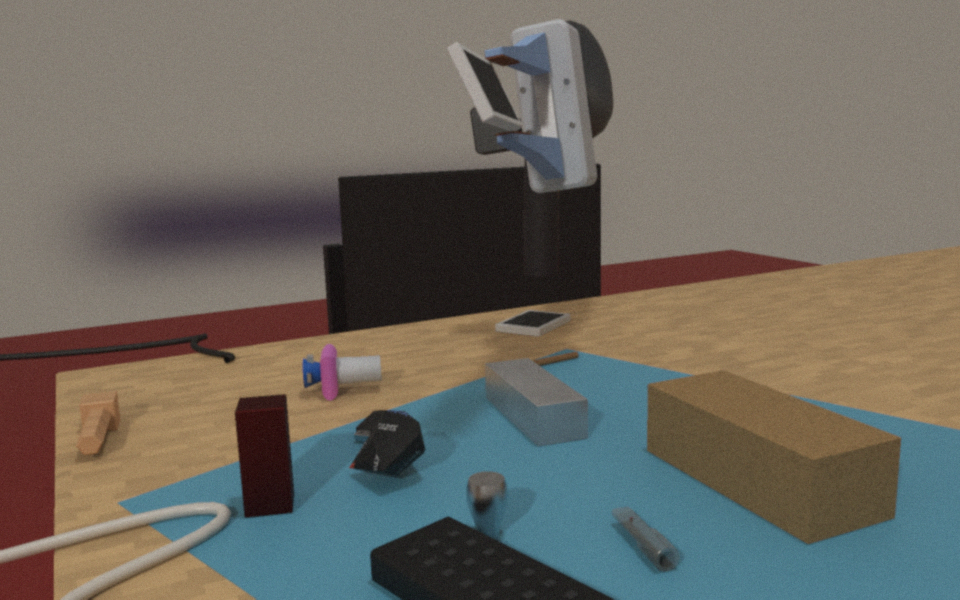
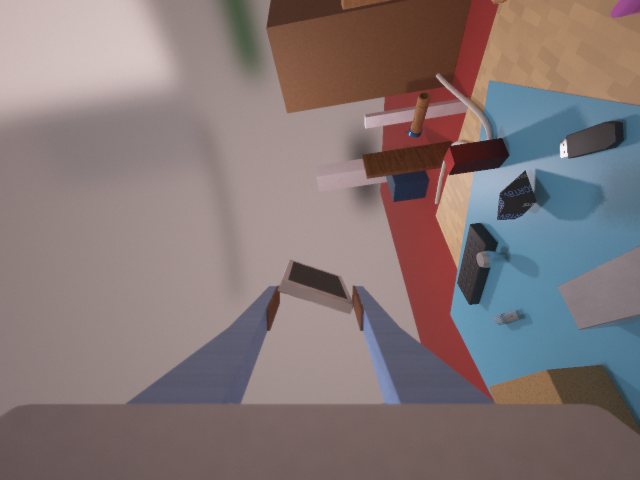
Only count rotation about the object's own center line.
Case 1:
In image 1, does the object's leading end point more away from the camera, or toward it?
Toward

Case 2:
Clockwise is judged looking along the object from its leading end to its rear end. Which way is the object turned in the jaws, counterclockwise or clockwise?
Counterclockwise

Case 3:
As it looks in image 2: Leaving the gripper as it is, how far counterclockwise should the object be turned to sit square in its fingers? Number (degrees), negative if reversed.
+19
